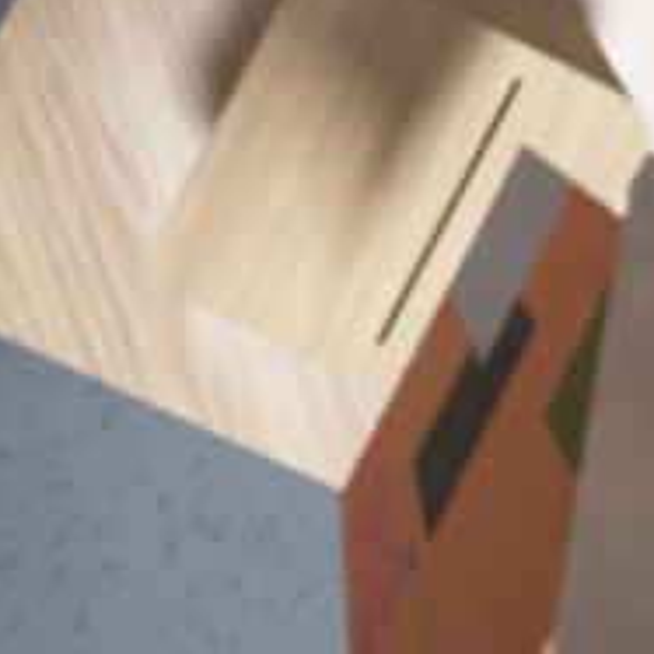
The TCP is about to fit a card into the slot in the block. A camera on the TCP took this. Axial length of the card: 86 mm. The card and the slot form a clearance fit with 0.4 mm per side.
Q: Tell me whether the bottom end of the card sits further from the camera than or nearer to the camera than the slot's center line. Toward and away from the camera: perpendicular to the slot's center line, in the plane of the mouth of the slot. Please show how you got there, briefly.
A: Tip at (436, 312), slot at (449, 211)
Gap along the axis ≈ 40.8 mm
Pushed straight in, it lands at (435, 204)
Its miss has a component of 7.7 px nearer to the camera
Scale that way ≈ 5.41 px/mm
Offset = 7.7 / 5.41 = 1.4 mm
Answer: nearer
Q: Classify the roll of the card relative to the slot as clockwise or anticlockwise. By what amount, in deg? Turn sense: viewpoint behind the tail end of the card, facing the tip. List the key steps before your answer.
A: Across its tip, its midline runs from (347, 485) to (520, 151)
Matched to the slot, that would run from (353, 488) to (513, 148)
So it's rolled about 2° clockwise
Answer: clockwise, 2°
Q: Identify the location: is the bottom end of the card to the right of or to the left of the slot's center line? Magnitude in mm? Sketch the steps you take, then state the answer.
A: Tip at (436, 312), slot at (449, 211)
Gap along the axis ≈ 40.8 mm
Pushed straight in, it lands at (435, 204)
Its miss has a component of 13.3 px to the left
Scale that way ≈ 5.52 px/mm
Offset = 13.3 / 5.52 = 2.4 mm
Answer: left, 2.4 mm
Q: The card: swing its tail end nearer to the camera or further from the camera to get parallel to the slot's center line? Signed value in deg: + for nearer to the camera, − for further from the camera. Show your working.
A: If it were straight, the card would be seen about 26° from end-on
It's seen about 16° from end-on
Its tail end leans 26 - 16 = 10° nearer to the camera, so its tip points further from the camera
Answer: -10
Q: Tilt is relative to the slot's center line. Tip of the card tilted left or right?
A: Left
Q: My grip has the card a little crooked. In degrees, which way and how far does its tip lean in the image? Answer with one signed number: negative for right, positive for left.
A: 6°
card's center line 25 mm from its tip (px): (457, 367)
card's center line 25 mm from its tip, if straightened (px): (437, 409)
